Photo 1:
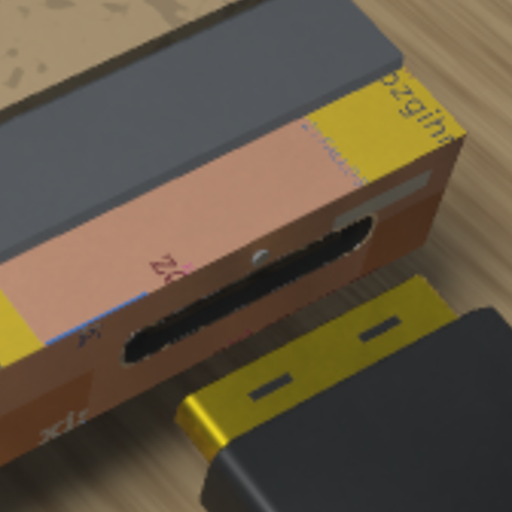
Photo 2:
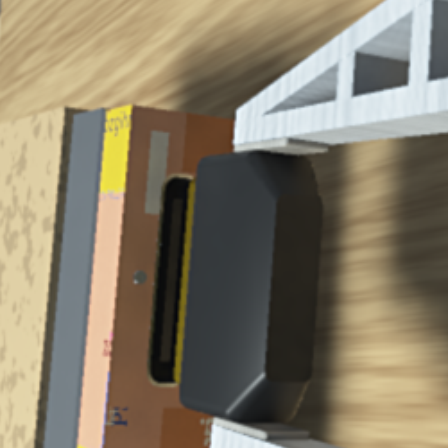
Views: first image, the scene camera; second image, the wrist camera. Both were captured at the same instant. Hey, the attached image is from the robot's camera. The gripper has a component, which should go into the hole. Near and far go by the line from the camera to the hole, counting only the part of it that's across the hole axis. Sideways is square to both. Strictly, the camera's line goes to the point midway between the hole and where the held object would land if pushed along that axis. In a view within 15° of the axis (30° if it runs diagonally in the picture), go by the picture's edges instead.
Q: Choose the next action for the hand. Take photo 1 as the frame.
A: It's lined up and straight, so slide it straight in.
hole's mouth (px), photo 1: (250, 288)
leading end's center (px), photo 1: (300, 346)
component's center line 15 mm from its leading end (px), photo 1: (393, 458)
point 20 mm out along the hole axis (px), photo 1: (372, 434)
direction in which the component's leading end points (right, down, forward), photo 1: [-0.53, -0.73, 0.43]
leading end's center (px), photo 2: (196, 280)
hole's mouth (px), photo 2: (173, 279)
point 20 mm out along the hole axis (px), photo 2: (234, 284)
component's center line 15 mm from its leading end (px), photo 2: (245, 284)
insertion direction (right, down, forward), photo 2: [-0.51, 0.05, 0.86]
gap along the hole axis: 8.2 mm
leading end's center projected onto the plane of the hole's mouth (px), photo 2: (173, 278)
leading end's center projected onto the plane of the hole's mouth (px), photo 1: (251, 288)
